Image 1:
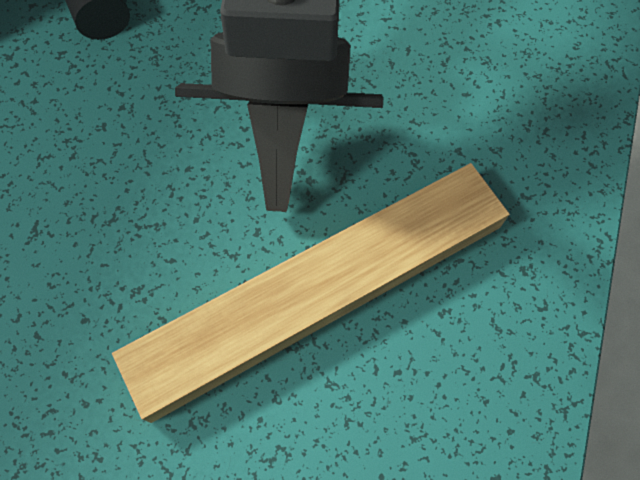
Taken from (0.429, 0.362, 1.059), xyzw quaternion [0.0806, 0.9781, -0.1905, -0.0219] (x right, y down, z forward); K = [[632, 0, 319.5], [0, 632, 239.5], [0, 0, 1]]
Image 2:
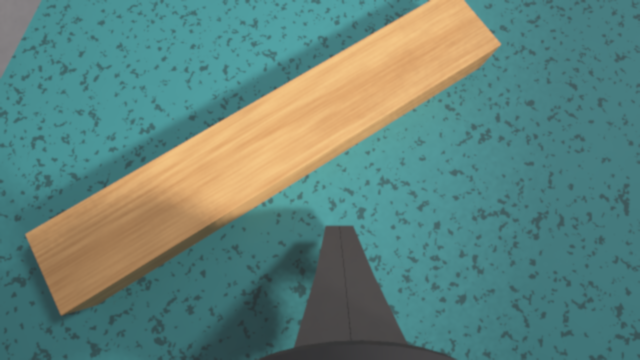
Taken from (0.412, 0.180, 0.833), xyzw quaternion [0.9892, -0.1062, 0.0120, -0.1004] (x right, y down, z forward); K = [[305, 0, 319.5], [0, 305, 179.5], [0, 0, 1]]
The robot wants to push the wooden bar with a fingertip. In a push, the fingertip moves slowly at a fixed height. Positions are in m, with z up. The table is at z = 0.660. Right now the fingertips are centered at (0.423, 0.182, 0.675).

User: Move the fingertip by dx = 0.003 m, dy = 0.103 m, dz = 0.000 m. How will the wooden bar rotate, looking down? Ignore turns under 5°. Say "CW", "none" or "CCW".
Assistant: CCW
